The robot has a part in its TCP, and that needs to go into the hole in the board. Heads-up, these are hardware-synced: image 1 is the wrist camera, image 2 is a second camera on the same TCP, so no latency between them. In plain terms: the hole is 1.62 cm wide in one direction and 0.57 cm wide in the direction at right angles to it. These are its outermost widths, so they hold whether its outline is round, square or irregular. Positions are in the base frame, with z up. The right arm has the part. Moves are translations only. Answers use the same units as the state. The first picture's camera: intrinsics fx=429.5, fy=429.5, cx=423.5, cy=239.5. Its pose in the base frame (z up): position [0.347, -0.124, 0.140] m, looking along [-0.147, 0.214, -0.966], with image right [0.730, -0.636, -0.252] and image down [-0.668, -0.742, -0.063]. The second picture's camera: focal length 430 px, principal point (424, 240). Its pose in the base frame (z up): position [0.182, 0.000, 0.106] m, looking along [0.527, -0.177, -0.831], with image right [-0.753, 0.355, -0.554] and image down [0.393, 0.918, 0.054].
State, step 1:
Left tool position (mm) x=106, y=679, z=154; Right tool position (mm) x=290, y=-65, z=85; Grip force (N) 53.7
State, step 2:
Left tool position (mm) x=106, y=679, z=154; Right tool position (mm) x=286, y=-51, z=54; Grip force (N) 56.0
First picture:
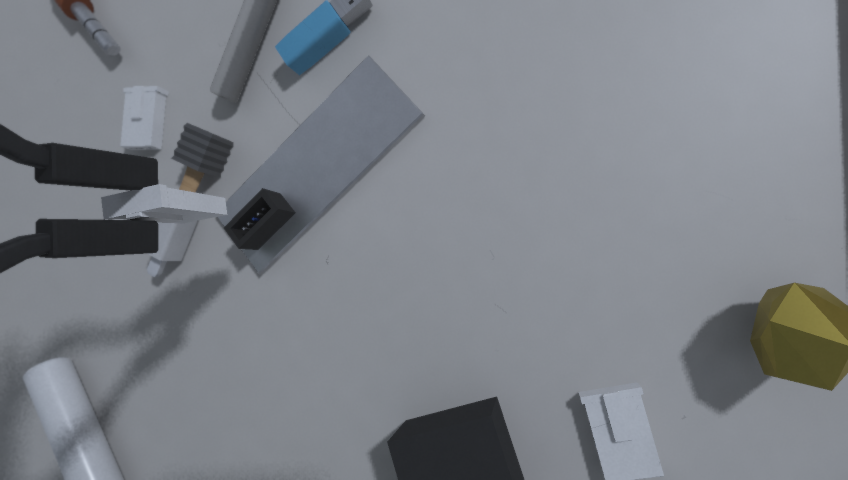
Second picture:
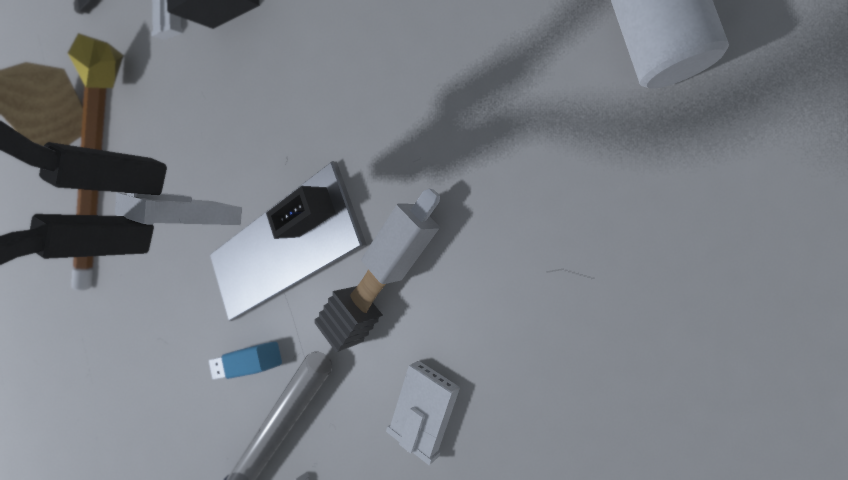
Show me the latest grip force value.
56.0 N
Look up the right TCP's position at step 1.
x=290, y=-65, z=85
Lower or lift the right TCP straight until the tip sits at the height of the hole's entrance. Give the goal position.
x=286, y=-51, z=33
